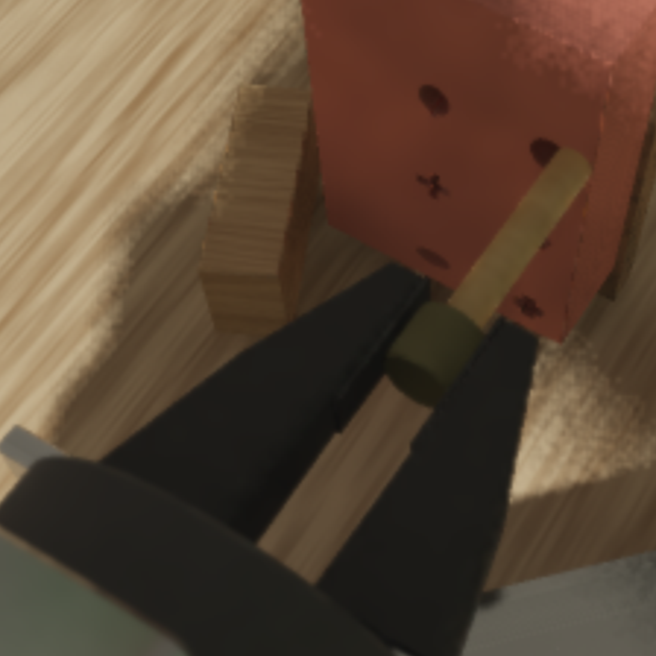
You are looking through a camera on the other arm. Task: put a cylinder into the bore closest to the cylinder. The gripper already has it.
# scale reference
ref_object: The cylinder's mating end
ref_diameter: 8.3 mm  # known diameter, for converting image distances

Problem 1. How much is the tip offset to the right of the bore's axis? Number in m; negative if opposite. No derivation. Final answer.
0.005
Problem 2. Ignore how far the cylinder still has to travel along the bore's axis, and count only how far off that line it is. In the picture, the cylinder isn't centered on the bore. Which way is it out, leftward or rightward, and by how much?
Rightward, 5 mm
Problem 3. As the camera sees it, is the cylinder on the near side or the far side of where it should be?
the near side
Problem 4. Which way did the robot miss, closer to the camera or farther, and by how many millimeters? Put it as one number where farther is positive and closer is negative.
-3 mm
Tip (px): (573, 164)
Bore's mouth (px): (548, 155)
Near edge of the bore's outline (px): (556, 144)
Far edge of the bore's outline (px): (541, 166)
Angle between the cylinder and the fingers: 0.0 deg
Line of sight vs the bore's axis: 52.9 deg
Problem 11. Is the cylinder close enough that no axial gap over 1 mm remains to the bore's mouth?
Yes
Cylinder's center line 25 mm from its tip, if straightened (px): (511, 250)
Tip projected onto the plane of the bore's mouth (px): (573, 164)
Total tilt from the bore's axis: 0.0 deg
